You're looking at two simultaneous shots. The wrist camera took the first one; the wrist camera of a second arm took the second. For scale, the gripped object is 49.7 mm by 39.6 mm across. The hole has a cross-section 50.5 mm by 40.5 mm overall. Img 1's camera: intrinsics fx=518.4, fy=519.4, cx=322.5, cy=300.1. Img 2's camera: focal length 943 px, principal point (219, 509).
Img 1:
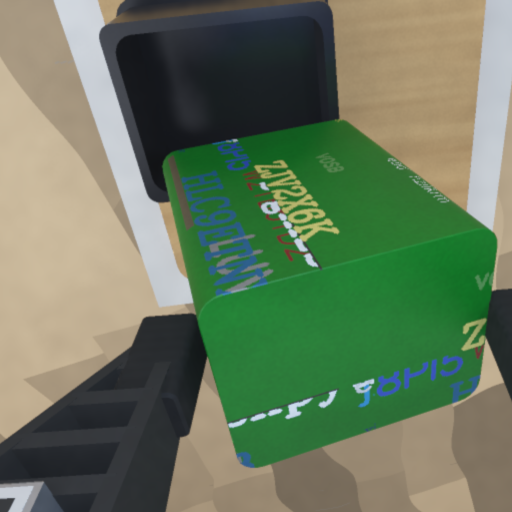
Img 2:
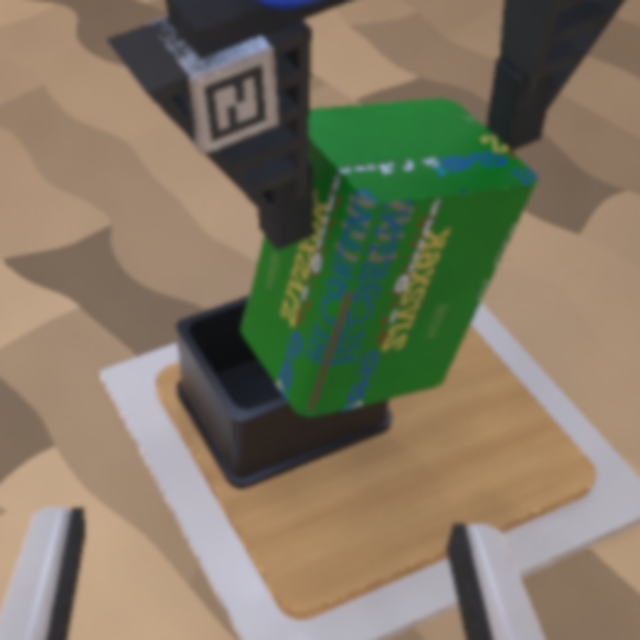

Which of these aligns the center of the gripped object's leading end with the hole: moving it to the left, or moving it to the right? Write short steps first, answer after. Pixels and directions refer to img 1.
Leading end at (271, 207), hole at (232, 111)
Gap along the axis ≈ 11.7 mm
Pushed straight in, it lands at (270, 189)
Its miss has a component of 38.9 px to the right
Scale that way ≈ 3.67 px/mm
Offset = 38.9 / 3.67 = 10.6 mm
Answer: left

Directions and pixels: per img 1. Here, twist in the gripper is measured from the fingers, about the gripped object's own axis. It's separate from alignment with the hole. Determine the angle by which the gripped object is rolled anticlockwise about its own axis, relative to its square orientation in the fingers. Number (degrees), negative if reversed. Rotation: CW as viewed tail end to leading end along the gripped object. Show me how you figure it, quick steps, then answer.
Across its leading end, its midline runs from (178, 227) to (356, 187)
Square in the fingers, that would run from (178, 227) to (356, 188)
So it's rolled about 0°
Answer: 0

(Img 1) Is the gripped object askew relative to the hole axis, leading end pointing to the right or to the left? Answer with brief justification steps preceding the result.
Leading end at (271, 207)
50 mm back along its center line: (333, 309)
If it were straight, that would be at (277, 322)
The difference has a component of 55.5 px to the right
At about 5.12 px/mm, that's 55.5 / 5.12 = 10.8 mm
Its tail end leans asin(10.8 / 50) = 12° that way, so its leading end points to the left
Answer: left

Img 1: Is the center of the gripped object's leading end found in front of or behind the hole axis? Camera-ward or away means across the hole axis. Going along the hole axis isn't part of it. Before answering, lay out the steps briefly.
Img 1: leading end at (271, 207), hole at (232, 111)
Img 2: leading end at (342, 355), hole at (284, 340)
Let g be the gap along the axis, d the offset away from img 1's camera, and s the offset to the right in img 1
s ≈ 10.6 mm
In img 1 it looks 22.2 mm out along the axis: 0.29 g + 0.95 d - 0.12 s = 22.2
In img 2 it looks -3.9 mm out along the axis: 0.7 g - 0.68 d + 0.23 s = -3.9
Solving: g = 11.5 mm, d = 21.2 mm
Answer: behind

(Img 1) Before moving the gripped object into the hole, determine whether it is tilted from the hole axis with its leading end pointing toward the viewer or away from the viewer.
away

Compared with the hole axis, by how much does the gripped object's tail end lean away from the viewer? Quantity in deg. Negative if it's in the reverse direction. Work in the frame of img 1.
-3
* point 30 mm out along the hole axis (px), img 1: (227, 153)
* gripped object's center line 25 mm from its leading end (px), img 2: (367, 284)
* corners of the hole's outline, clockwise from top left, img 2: (183, 324), (325, 274), (389, 356), (239, 414)
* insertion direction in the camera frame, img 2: [0.03, 0.56, 0.83]
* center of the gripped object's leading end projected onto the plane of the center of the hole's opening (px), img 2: (339, 382)

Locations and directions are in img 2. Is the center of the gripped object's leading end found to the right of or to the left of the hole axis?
right

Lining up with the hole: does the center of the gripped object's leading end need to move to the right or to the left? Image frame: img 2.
left
